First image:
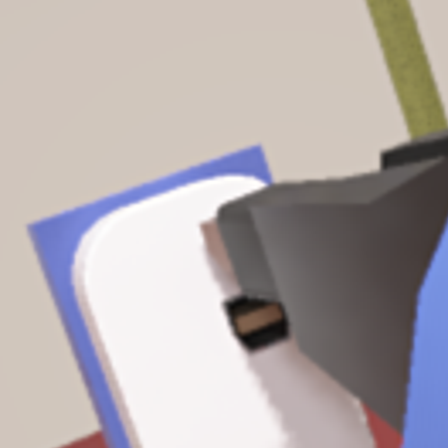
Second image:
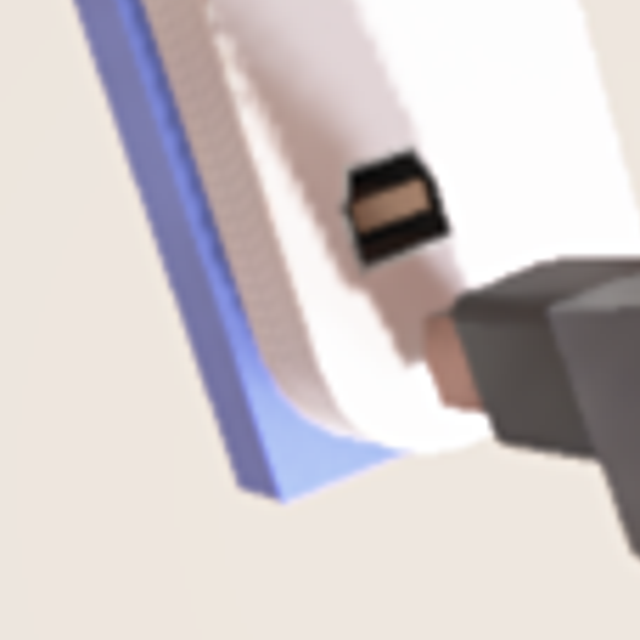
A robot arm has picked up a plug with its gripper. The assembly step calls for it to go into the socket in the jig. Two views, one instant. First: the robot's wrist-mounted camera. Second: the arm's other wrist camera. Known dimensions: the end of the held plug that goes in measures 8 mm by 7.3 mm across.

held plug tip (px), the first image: [233, 238]
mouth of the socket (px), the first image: [260, 318]
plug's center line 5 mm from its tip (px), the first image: [245, 238]
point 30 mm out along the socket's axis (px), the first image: [329, 332]
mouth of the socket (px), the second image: [394, 205]
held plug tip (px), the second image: [468, 347]
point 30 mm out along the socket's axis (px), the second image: [576, 201]
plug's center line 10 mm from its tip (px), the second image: [518, 351]
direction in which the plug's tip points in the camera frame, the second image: [-0.43, -0.08, 0.90]
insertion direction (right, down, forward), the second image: [-0.49, -0.10, 0.87]
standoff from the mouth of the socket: 3.9 mm
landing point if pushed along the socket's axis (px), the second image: [447, 345]
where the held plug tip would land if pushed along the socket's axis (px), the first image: [226, 238]
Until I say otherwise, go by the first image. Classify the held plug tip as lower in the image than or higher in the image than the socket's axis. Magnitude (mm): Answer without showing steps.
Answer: 11.0 mm higher
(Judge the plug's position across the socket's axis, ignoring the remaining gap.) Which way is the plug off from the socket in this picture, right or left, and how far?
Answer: Left, 4.8 mm
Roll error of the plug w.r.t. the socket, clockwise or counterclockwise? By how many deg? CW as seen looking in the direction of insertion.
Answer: 1 degree counterclockwise
